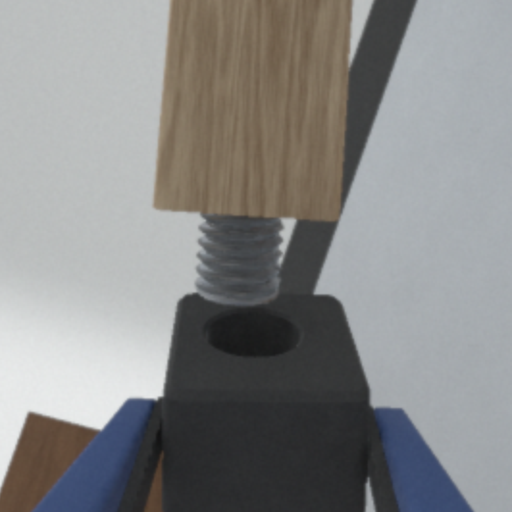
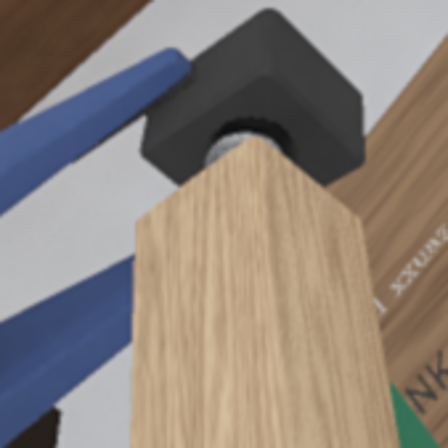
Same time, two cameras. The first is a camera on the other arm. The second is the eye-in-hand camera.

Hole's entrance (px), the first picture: (253, 330)
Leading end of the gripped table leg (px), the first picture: (236, 292)
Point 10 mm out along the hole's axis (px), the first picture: (254, 278)
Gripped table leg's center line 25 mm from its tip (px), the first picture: (246, 156)
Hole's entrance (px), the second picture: (252, 150)
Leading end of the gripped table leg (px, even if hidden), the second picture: (244, 161)
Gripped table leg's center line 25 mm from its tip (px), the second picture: (251, 251)
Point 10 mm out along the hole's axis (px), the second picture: (249, 183)
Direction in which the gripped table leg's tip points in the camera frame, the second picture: [-0.04, -0.67, 0.74]
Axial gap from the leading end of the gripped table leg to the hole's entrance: 7 mm
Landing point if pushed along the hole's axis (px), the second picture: (246, 139)
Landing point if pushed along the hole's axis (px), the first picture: (235, 327)
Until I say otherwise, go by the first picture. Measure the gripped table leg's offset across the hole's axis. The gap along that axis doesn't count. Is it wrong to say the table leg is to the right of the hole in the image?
Yes
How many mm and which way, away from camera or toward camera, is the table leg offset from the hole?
1 mm away from the camera.
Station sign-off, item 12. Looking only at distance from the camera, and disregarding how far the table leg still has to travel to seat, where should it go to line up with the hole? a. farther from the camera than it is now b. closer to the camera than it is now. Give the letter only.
b
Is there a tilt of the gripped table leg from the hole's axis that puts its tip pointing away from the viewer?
No
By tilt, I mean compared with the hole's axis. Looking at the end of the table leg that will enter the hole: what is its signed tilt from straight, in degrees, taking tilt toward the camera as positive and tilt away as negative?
5°
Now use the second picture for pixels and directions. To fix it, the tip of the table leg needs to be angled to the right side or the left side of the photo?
It needs to be angled to the right side.
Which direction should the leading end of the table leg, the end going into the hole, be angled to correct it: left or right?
right
